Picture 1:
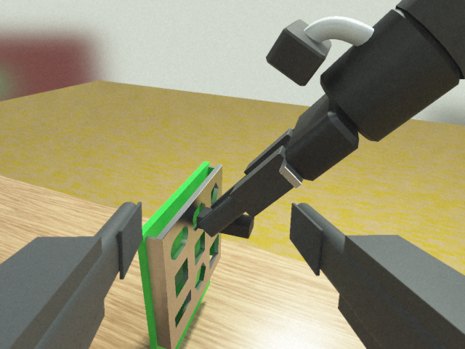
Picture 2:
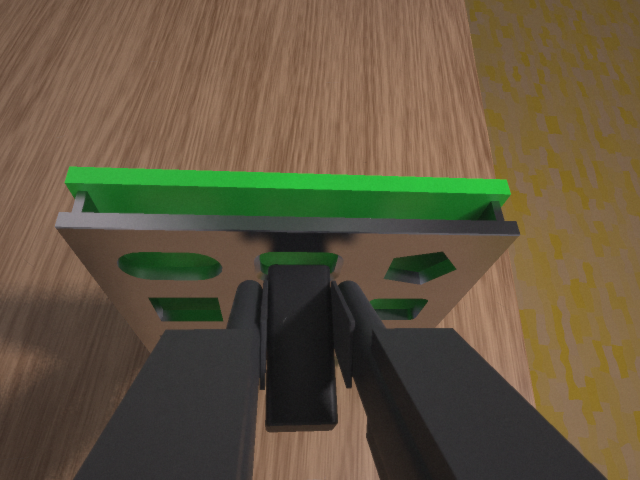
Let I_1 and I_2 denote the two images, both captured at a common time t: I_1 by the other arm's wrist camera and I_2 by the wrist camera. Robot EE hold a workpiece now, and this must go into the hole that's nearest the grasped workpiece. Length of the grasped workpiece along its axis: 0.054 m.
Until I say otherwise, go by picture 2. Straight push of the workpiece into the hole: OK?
Yes. It's lined up and straight, so slide it straight in.
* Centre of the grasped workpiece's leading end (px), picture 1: [200, 217]
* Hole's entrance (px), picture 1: [199, 215]
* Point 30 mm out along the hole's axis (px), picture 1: [227, 221]
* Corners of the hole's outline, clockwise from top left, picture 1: [204, 200], [204, 216], [194, 232], [193, 214]
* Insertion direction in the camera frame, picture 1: [-0.96, -0.16, 0.25]
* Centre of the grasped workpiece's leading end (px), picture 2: [298, 272]
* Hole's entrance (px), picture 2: [298, 268]
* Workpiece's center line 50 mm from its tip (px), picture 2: [300, 415]
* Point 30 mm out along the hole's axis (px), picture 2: [299, 347]
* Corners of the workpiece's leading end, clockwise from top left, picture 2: [270, 264], [328, 264], [324, 280], [270, 280]
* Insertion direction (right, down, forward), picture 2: [-0.04, -0.86, 0.50]
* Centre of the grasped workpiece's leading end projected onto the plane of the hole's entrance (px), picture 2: [298, 269]
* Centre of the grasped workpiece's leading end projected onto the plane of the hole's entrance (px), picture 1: [199, 216]
